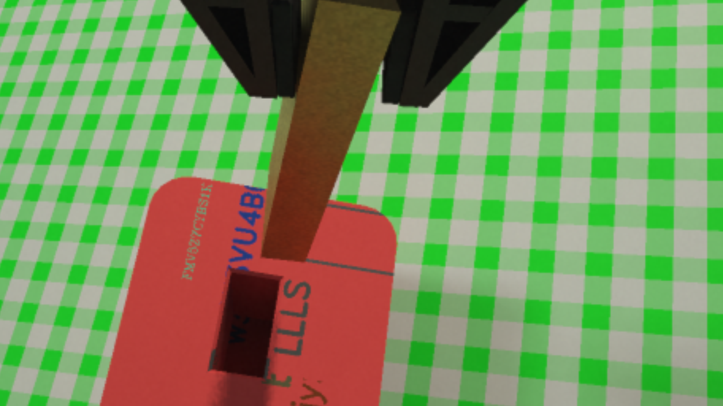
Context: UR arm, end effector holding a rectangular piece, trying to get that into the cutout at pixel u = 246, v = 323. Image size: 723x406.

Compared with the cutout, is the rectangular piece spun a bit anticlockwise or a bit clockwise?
anticlockwise
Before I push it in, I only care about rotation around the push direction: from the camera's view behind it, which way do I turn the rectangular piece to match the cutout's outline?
Clockwise
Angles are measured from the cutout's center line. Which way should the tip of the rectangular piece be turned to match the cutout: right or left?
Right
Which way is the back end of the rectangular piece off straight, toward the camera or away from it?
Away from the camera, by 2°.
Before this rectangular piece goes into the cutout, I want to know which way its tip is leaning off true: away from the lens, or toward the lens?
Toward the lens
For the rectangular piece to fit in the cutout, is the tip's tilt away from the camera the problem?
No
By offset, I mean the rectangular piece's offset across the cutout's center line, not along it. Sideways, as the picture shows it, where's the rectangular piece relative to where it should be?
Too far right
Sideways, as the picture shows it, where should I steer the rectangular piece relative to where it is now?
Further left
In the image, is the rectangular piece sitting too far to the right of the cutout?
Yes
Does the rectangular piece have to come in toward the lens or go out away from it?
in
